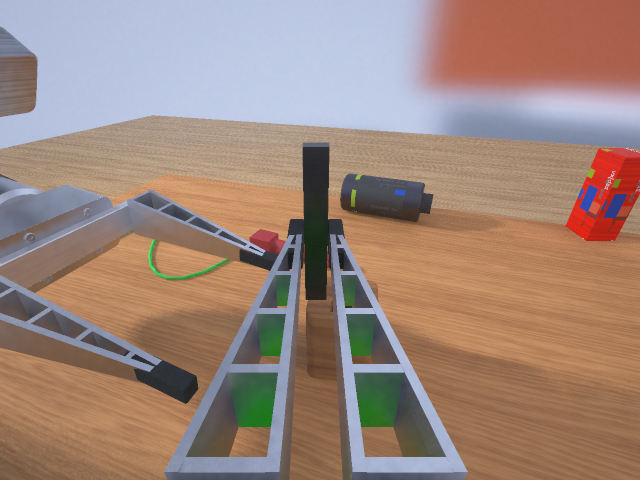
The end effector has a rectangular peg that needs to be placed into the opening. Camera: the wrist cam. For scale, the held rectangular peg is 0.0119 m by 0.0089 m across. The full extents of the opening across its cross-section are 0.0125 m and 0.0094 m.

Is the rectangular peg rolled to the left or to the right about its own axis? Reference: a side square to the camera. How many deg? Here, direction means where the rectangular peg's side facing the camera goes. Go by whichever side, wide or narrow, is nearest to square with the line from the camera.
0.0°

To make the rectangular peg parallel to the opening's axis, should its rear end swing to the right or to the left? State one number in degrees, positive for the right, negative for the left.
0.0

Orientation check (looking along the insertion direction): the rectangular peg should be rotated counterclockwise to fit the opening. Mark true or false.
False

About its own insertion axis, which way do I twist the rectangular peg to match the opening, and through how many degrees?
Clockwise, through 7.8 degrees.

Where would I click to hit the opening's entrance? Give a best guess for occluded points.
(341, 307)

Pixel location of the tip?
(315, 294)

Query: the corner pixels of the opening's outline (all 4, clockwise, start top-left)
(331, 301), (352, 302), (351, 313), (330, 311)

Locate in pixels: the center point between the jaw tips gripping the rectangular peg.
(315, 226)

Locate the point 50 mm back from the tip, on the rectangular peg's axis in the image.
(315, 217)

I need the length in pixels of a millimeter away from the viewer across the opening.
1.2

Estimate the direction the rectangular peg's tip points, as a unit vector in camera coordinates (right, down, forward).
[0.00, 0.87, 0.49]

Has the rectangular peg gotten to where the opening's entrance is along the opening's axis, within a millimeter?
No

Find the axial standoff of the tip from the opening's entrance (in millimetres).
9 mm

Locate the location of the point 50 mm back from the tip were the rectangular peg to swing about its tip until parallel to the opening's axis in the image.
(315, 217)

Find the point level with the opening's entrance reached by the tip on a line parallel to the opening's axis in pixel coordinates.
(315, 307)

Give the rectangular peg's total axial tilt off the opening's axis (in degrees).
0.0°
